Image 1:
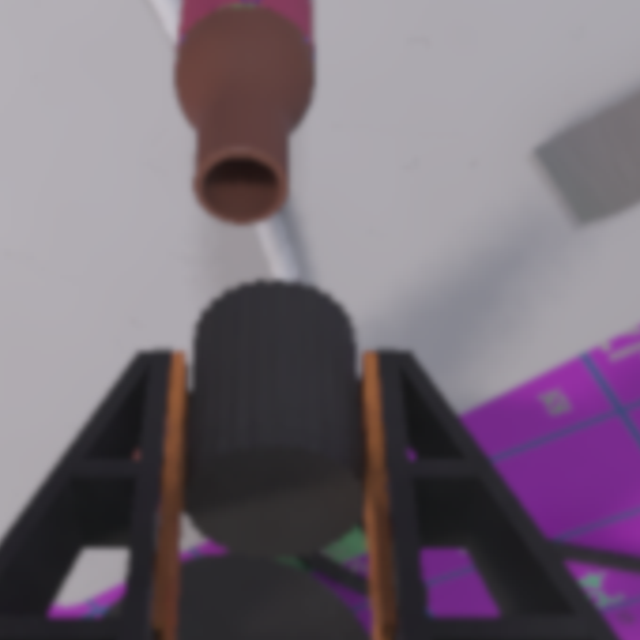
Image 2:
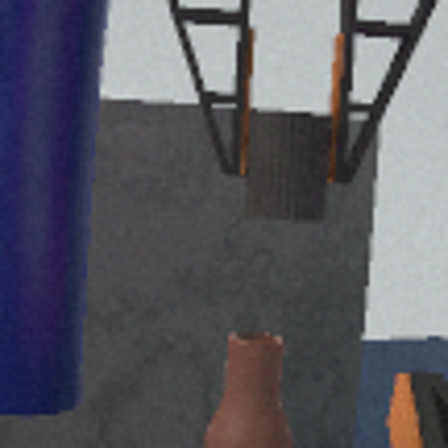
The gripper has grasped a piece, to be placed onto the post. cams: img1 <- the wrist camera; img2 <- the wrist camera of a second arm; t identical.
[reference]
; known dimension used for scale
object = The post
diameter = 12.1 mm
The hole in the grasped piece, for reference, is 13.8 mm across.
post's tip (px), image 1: [241, 188]
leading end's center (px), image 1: [274, 339]
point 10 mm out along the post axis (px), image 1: [239, 240]
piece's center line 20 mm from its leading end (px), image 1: [274, 482]
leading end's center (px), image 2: [284, 217]
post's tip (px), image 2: [256, 337]
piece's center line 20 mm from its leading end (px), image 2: [290, 124]
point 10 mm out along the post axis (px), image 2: [259, 292]
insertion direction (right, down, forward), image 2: [-0.06, 0.97, 0.23]
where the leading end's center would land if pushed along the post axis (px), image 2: [275, 339]
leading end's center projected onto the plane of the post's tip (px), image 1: [275, 188]
